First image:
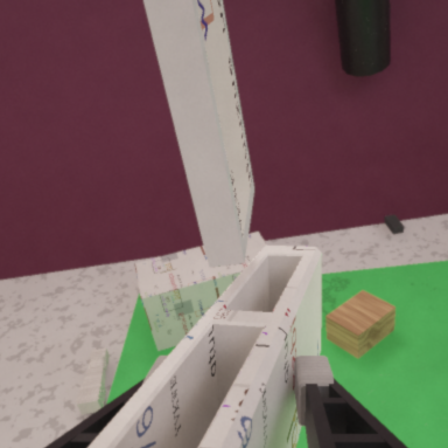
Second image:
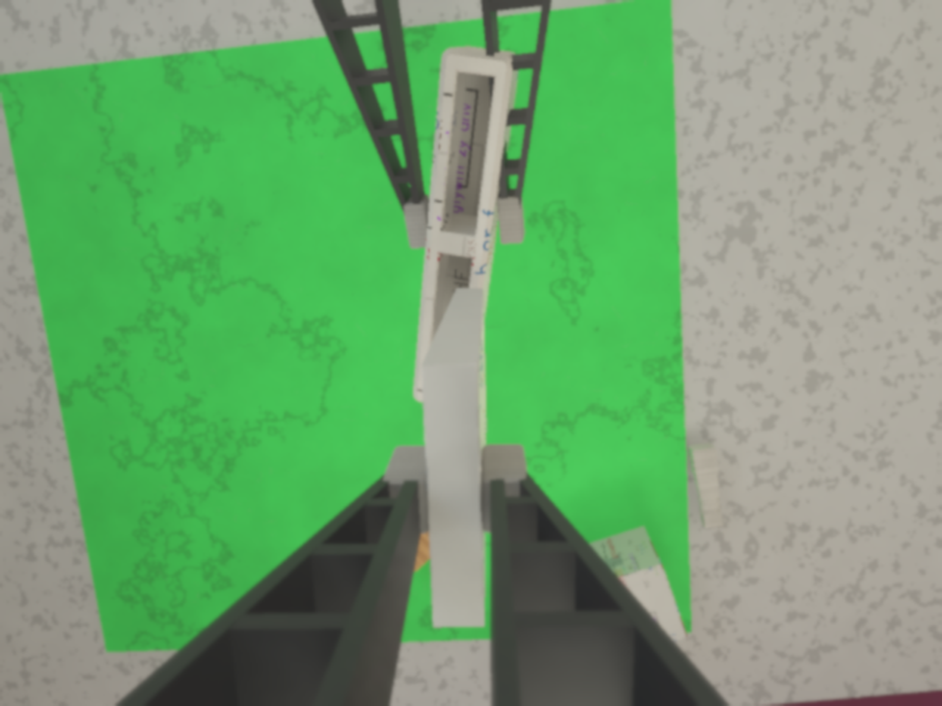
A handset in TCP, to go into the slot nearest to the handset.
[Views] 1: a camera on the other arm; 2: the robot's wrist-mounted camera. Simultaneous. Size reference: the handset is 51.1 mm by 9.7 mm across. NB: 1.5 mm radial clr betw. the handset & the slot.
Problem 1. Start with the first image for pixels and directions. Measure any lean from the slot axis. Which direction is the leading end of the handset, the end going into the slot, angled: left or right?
right
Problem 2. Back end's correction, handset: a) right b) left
a
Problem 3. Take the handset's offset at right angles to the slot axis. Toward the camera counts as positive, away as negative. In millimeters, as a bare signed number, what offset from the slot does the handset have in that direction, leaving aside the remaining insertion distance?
-8.3
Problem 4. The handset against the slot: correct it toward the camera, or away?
toward the camera
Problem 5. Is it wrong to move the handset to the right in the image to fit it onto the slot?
No
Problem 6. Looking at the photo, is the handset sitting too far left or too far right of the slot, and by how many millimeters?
Too far left, 9.9 mm
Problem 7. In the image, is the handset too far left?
Yes
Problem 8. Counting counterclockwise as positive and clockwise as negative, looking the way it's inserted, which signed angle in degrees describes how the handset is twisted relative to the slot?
9°
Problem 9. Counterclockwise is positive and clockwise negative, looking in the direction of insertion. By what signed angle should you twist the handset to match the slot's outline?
-9°
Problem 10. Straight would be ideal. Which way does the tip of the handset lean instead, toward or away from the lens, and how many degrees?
Away from the lens, 14°
